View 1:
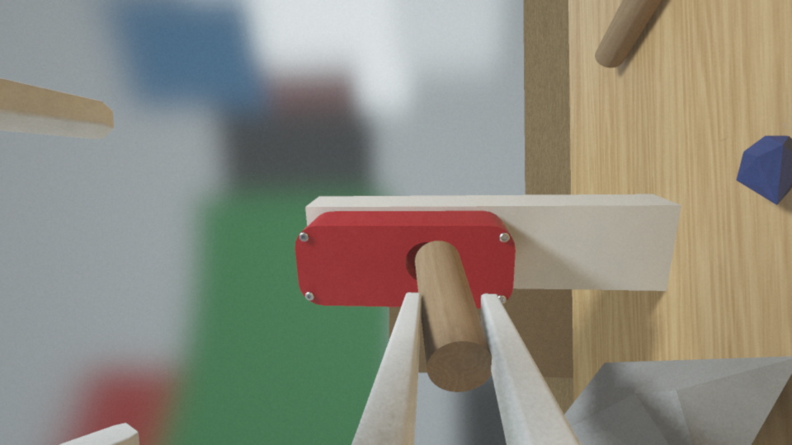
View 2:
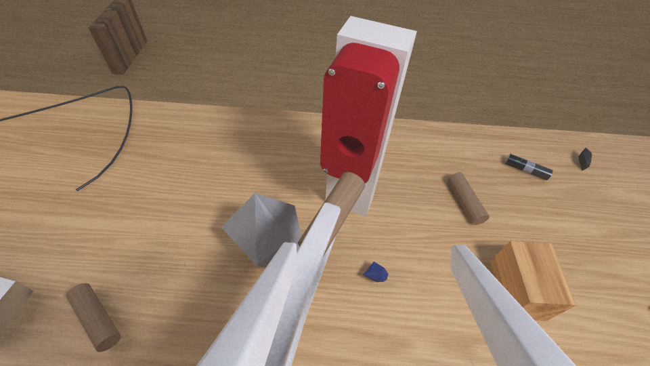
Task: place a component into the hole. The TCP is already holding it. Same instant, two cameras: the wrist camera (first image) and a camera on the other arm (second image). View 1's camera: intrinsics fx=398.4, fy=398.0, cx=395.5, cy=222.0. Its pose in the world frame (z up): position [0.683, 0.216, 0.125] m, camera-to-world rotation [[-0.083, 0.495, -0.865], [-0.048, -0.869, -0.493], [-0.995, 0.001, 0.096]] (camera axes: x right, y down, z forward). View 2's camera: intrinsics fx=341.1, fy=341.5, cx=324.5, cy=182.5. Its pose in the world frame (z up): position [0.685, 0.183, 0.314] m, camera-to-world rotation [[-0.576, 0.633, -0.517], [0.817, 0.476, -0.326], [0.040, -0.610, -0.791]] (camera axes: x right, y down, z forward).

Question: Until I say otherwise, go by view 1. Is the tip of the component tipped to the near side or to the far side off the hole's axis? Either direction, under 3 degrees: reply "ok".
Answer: near side
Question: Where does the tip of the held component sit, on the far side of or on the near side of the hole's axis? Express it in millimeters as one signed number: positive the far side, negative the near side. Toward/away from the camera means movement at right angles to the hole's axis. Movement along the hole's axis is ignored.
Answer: -11.6
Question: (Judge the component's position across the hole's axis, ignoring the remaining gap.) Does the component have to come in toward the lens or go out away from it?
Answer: out
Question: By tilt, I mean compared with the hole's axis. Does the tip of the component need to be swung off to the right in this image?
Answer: Yes.
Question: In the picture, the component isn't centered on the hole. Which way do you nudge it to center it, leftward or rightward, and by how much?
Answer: Leftward, 4.5 mm
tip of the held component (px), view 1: [437, 260]
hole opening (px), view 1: [427, 262]
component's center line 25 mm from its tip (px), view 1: [444, 295]
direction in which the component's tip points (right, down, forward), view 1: [-0.01, -0.41, 0.91]
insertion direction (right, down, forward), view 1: [0.09, -0.27, 0.96]
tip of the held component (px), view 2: [353, 181]
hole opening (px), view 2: [350, 147]
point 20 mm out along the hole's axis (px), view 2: [341, 165]
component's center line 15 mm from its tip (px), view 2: [343, 196]
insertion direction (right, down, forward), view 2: [0.36, -0.73, 0.58]
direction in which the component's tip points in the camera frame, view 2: [0.50, -0.73, 0.47]
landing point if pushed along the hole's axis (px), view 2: [364, 155]
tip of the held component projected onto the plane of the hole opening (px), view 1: [437, 240]
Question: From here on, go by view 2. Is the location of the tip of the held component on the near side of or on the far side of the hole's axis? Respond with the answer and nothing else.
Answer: far side
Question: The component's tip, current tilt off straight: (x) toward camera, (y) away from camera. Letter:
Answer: x
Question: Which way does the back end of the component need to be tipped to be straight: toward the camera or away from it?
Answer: The back end needs to be tipped toward the camera.
